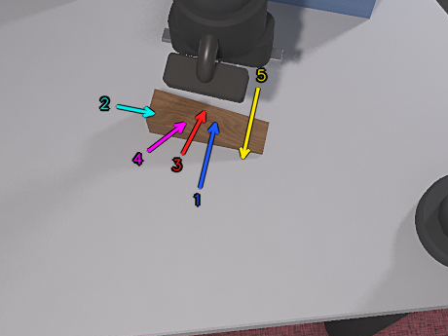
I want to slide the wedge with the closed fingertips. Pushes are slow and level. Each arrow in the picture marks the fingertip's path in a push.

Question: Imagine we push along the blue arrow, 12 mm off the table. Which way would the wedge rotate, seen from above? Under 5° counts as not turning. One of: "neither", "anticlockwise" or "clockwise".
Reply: anticlockwise
